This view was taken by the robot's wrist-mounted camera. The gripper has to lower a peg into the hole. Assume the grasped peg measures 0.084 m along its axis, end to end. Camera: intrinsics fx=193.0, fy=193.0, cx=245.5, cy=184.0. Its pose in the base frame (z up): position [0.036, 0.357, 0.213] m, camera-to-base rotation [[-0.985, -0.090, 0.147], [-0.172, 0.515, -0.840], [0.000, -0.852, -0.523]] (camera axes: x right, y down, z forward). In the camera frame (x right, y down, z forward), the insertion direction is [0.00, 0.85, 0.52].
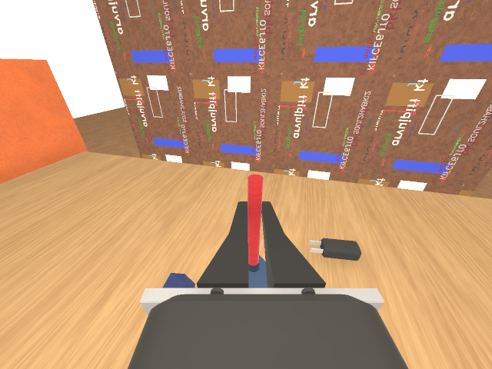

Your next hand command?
It's lined up and straight, so slide it straight in.
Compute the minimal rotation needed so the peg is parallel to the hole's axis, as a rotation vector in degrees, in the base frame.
[0, 0, 0]
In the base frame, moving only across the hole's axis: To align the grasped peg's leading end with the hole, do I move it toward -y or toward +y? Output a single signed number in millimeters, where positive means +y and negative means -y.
0
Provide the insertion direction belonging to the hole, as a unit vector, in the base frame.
[0.00, 0.00, -1.00]
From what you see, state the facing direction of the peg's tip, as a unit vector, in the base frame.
[0.00, 0.00, -1.00]
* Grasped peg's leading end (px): (253, 260)
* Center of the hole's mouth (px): (253, 266)
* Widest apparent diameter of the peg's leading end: 12 px
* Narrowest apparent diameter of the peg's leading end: 10 px
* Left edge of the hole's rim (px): (246, 265)
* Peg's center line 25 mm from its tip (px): (253, 240)
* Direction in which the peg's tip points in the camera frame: [0.00, 0.85, 0.52]
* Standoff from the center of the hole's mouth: 8 mm
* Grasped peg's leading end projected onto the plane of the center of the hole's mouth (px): (252, 266)
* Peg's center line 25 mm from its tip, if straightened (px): (253, 240)
